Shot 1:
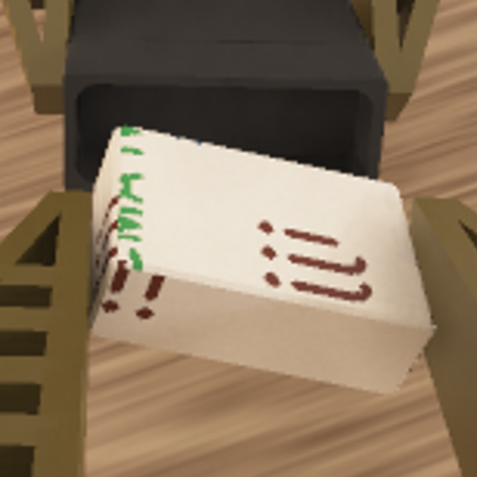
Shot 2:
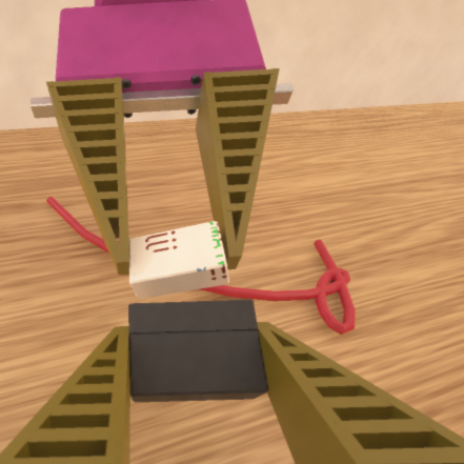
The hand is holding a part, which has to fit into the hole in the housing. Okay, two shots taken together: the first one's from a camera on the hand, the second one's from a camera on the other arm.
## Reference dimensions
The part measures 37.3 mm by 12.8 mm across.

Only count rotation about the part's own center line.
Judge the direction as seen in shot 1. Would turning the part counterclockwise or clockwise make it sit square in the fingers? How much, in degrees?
14° counterclockwise
